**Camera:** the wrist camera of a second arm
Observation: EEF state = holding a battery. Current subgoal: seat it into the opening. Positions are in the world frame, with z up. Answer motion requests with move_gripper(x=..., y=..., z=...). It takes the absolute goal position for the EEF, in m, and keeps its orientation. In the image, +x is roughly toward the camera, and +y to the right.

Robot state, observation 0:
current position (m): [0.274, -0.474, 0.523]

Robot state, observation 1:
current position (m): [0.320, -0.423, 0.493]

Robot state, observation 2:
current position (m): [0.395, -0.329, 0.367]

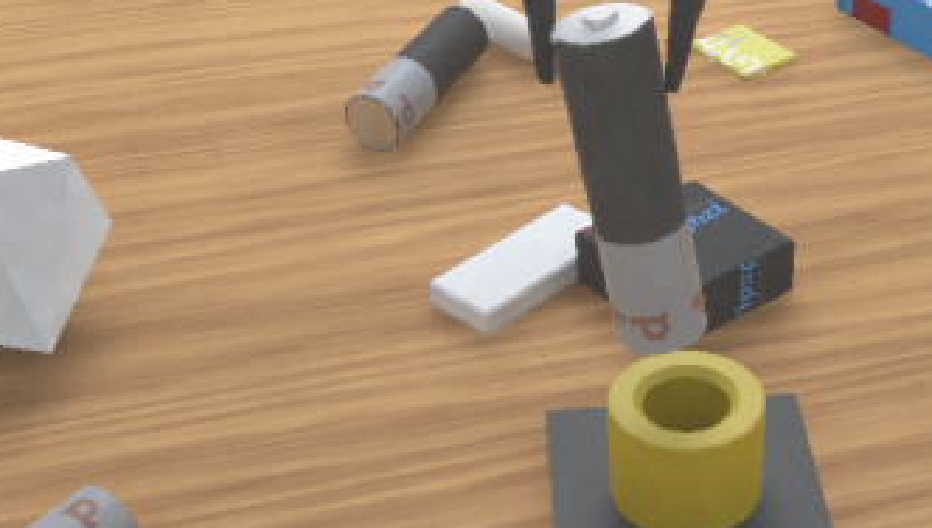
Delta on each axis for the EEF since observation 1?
[0.075, 0.094, -0.126]
